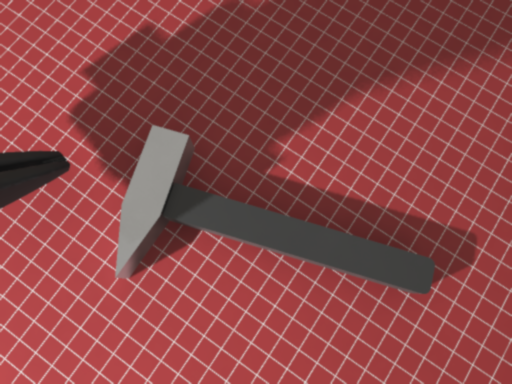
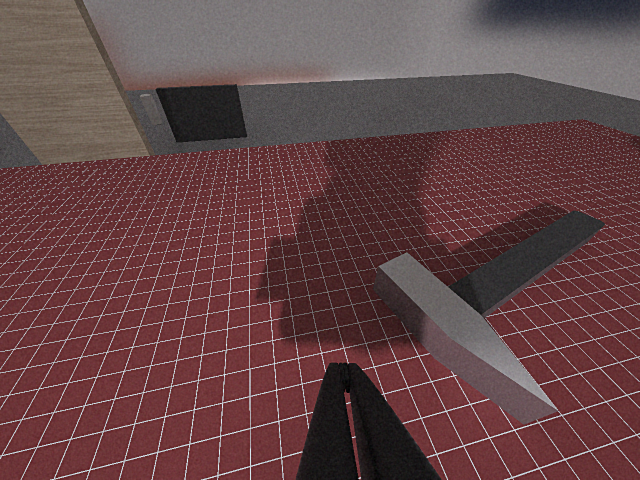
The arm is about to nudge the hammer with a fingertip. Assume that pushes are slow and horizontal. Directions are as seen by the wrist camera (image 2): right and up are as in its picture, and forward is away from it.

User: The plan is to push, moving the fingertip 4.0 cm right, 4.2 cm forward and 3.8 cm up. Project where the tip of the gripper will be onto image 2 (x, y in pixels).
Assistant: [398, 275]

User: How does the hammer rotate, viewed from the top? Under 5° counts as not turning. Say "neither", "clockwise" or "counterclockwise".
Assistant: clockwise
